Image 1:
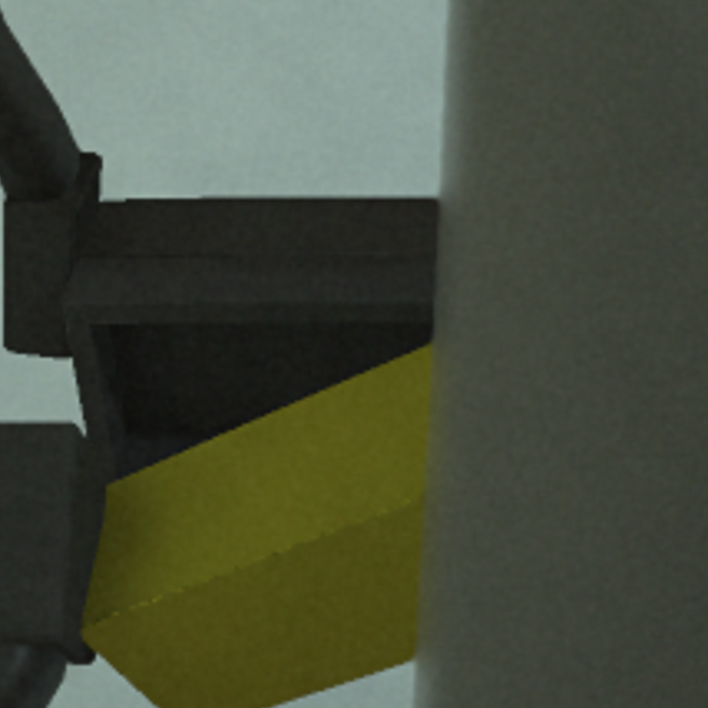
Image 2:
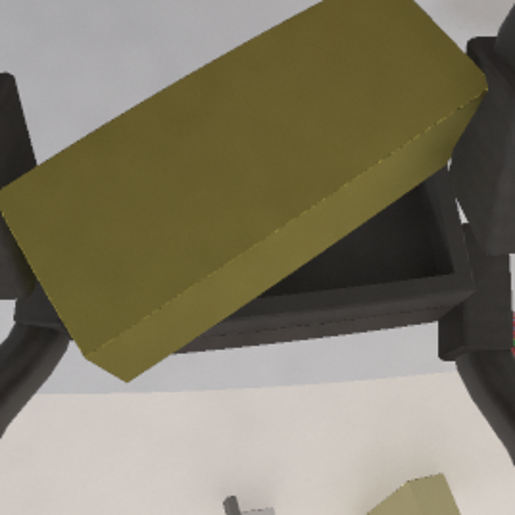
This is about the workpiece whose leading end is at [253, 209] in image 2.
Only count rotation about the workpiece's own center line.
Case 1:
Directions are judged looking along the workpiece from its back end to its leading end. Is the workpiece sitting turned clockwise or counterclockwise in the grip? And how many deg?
30° counterclockwise
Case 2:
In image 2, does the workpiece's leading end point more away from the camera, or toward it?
Away
